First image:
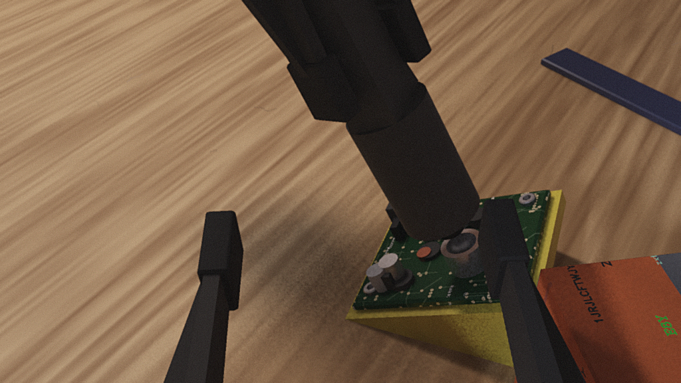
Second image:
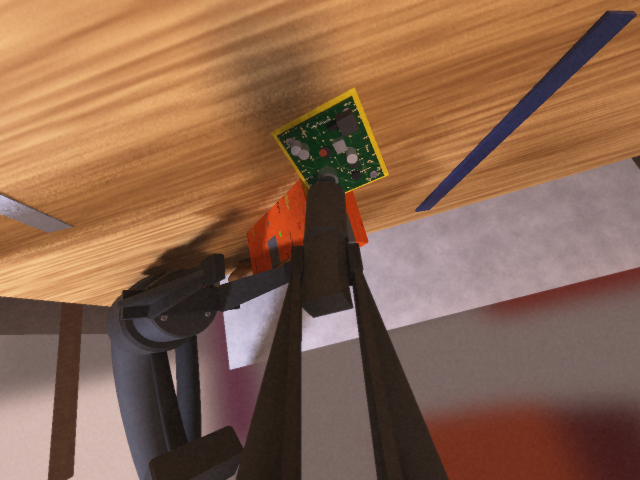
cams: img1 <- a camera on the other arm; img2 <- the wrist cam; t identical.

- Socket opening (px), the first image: (461, 243)
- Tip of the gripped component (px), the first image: (450, 229)
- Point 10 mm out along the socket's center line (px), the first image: (448, 215)
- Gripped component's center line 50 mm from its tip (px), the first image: (369, 78)
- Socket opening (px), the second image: (328, 182)
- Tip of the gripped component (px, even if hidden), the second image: (325, 189)
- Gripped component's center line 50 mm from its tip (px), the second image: (326, 255)
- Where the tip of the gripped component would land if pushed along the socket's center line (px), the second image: (325, 183)
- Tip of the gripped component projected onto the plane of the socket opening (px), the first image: (459, 247)

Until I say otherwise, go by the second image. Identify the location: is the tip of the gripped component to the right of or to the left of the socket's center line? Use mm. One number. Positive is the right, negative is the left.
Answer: -1.7

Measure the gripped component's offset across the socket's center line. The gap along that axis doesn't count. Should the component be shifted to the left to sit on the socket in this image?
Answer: No

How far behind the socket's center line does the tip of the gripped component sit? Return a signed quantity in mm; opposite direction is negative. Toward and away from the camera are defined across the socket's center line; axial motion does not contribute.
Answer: 0.6

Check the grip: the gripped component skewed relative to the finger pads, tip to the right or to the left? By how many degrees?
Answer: Right, 2.9°

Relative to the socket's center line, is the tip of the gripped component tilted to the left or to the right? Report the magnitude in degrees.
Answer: Right, 2.9°

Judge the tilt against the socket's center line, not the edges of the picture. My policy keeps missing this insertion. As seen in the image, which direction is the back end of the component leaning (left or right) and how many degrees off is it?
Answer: Left, 2.9 degrees
